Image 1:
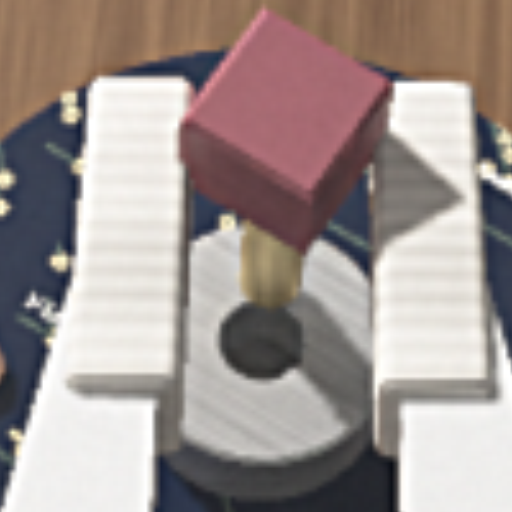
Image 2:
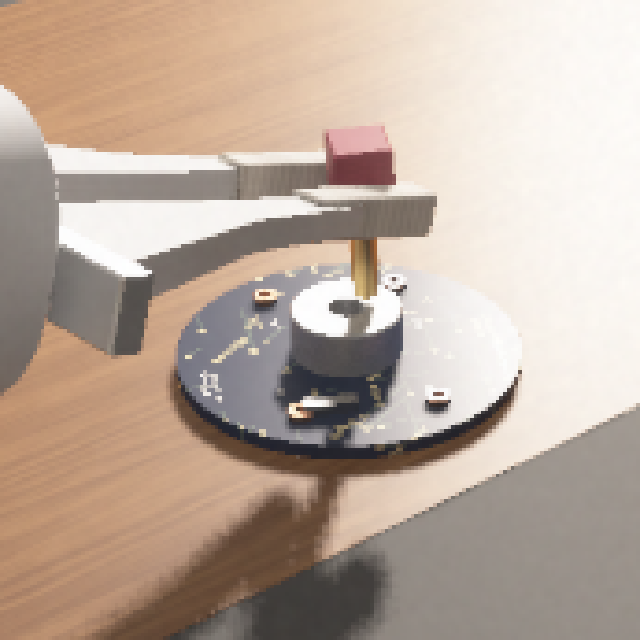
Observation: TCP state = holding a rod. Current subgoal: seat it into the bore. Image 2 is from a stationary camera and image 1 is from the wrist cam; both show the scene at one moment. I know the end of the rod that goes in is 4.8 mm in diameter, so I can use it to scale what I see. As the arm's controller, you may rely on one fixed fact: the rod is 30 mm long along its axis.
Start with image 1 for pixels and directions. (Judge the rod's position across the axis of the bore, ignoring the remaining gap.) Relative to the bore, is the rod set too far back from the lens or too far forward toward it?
Too far back from the lens, 4.4 mm.

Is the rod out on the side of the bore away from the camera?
Yes

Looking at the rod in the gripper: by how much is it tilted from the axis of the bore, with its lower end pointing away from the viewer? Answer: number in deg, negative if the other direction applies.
2
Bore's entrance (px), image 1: (262, 340)
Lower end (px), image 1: (270, 279)
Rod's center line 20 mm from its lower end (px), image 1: (281, 168)
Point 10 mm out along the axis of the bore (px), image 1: (268, 285)
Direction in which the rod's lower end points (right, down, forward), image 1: [-0.05, 0.45, 0.89]
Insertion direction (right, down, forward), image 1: [-0.06, 0.48, 0.87]
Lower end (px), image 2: (366, 292)
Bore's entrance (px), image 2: (346, 307)
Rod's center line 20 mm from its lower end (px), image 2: (361, 192)
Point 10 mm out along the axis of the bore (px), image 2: (345, 257)
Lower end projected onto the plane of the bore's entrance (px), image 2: (366, 299)
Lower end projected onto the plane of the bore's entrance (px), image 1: (269, 287)
